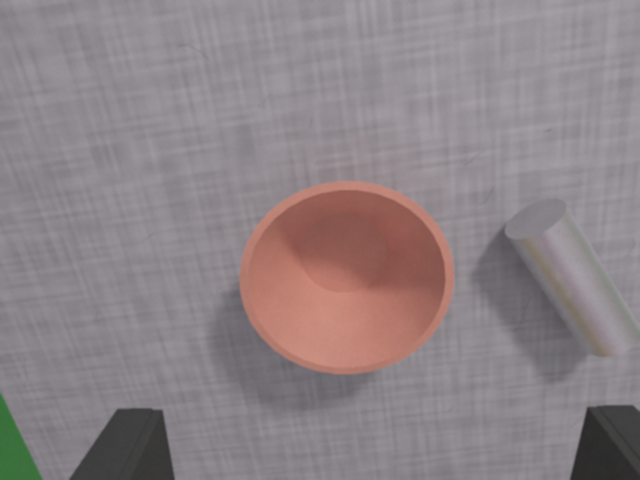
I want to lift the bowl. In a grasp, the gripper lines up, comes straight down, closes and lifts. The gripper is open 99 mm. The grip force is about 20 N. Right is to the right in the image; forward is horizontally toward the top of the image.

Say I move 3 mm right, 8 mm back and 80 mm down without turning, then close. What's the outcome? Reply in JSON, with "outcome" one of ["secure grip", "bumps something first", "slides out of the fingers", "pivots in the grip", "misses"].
{"outcome": "misses"}

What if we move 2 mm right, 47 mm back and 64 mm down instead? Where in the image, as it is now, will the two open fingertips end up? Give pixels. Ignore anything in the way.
(236, 413) and (477, 411)

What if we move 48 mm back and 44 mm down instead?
(222, 453) and (489, 452)

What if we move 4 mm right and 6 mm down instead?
(192, 429) and (581, 426)

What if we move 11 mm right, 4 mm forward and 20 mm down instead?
(229, 380) and (582, 377)
